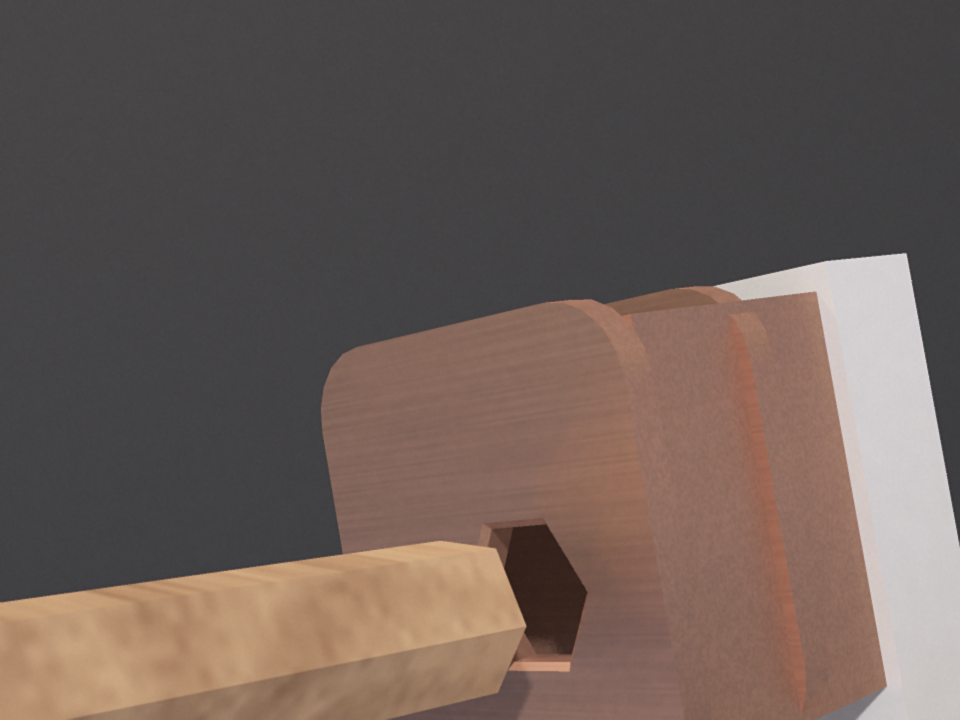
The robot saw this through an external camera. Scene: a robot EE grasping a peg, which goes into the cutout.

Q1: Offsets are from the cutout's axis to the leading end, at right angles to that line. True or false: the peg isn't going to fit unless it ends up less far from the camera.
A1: False
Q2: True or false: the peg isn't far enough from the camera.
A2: True
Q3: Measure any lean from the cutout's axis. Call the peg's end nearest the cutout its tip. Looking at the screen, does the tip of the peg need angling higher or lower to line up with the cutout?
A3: Higher
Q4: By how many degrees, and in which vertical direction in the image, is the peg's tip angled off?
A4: 4.4° down
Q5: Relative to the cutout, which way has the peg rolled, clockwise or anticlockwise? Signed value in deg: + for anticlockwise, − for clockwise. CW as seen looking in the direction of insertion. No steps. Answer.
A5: -8.3
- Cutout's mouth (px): (524, 595)
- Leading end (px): (468, 615)
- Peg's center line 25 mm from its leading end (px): (313, 644)
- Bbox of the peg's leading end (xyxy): [418, 541, 522, 691]
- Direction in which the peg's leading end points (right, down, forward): [0.73, -0.02, 0.68]
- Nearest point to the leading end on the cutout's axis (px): (459, 615)
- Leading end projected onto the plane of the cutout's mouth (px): (534, 595)
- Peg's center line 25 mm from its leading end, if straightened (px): (315, 661)
